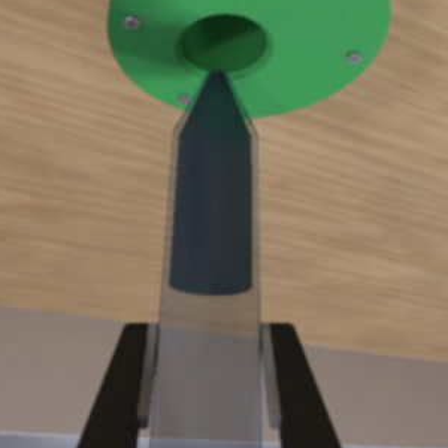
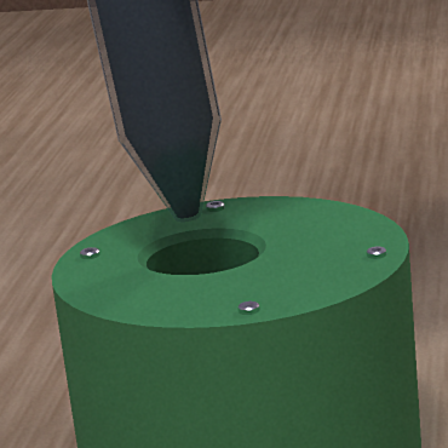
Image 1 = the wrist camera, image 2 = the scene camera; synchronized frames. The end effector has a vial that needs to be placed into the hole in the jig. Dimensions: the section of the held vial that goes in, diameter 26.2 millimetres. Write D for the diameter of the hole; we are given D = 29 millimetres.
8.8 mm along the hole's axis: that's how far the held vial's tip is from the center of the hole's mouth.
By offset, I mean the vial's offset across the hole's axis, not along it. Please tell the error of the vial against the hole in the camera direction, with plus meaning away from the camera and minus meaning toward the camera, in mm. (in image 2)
+1.8 mm
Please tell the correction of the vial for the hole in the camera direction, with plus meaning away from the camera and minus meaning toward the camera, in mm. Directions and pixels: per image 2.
-1.8 mm
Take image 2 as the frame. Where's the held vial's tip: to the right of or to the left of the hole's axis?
left
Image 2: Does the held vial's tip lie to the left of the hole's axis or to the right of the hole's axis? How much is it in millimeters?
2.4 mm left
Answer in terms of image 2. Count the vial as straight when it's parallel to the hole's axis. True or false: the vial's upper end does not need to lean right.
false
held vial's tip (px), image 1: (217, 73)
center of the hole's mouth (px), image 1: (223, 49)
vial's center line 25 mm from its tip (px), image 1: (215, 141)
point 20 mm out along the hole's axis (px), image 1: (225, 97)
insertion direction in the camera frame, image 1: [-0.02, -0.83, 0.56]
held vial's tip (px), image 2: (188, 217)
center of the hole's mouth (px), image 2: (201, 250)
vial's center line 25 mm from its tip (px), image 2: (168, 123)
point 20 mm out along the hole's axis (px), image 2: (193, 176)
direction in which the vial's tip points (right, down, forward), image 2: [0.16, 0.92, 0.37]
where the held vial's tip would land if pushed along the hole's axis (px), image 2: (192, 249)
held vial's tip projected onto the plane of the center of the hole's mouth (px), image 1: (216, 53)
